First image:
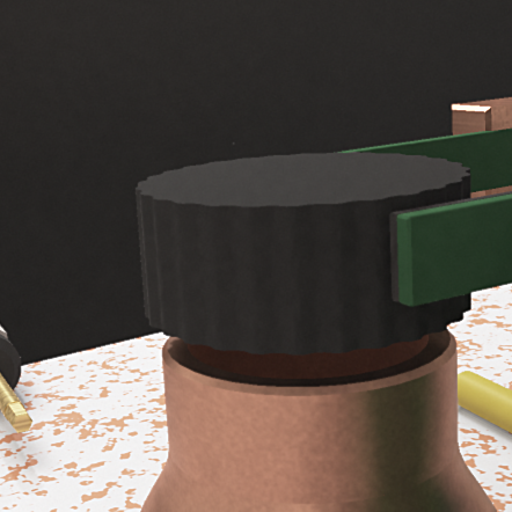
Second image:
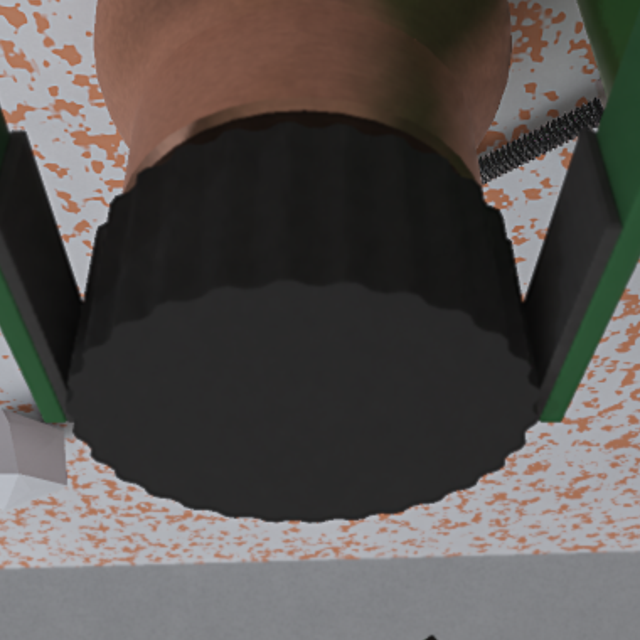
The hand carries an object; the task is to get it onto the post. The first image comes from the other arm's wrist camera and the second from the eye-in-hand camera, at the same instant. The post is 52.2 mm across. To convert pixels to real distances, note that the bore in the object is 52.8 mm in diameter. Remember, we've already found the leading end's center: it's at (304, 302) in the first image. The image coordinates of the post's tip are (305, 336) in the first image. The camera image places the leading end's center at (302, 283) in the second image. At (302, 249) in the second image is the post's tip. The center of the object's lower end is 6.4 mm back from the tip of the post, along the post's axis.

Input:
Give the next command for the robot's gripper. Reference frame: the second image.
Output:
It's lined up and straight, so guide it straight on.
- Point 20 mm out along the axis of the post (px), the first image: (301, 227)
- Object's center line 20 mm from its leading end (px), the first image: (300, 191)
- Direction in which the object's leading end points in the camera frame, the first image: [0.07, 0.98, 0.20]
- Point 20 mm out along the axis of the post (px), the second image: (302, 366)
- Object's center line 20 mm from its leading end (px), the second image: (302, 408)
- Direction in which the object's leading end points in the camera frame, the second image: [0.00, -0.81, 0.58]
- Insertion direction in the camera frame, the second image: [0.00, -0.81, 0.58]
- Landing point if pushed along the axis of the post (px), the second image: (302, 248)
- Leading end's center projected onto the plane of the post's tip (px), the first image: (306, 336)
